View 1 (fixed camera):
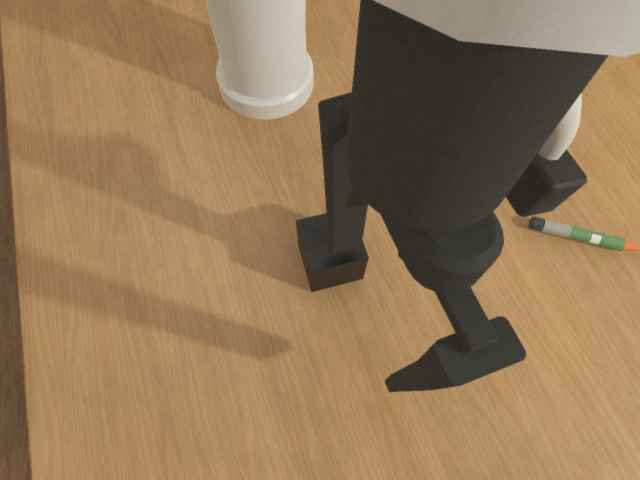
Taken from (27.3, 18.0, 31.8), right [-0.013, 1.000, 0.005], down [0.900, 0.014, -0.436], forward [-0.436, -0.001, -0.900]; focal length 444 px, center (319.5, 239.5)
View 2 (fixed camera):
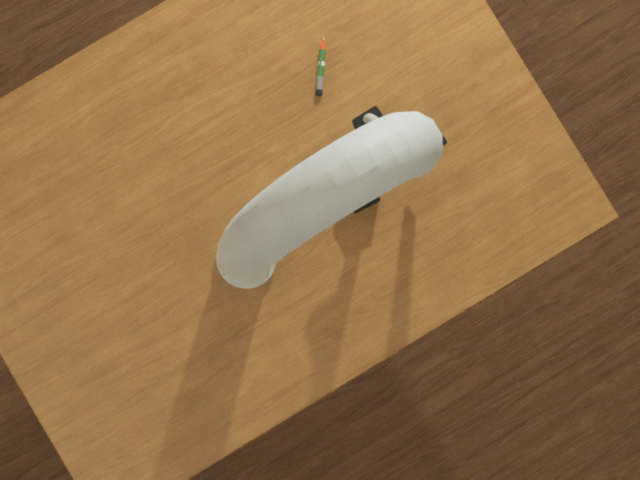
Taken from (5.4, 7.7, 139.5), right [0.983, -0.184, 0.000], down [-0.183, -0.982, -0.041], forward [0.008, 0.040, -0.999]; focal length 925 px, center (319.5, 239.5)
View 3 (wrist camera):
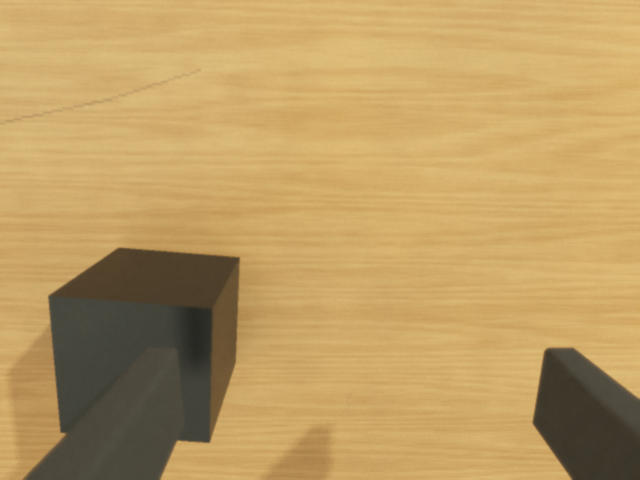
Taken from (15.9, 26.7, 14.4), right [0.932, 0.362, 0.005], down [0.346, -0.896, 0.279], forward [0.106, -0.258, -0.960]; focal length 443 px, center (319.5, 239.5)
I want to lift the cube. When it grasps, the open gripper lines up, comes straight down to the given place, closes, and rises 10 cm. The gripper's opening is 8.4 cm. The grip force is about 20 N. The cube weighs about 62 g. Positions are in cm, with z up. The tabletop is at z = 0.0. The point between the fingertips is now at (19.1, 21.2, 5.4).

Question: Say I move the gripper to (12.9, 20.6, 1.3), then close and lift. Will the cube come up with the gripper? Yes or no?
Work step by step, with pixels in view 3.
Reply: Open fingertips: (21, 264) and (290, 264)
Their height above the table: 1.3 cm
Way in: clear.
The fingers overlap it by 2.8 cm from their tips.
Width at the pads: 4.0 cm
Once gripped, the pads press on it head-on.
Weight: about 62 g
Center of mass: (159, 335), 1.8 cm horizontally from the middle of where it's gripped
The pads can hold that.
Answer: Yes

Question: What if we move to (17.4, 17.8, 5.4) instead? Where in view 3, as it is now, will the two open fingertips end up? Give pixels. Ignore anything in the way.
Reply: (79, 477) and (413, 477)
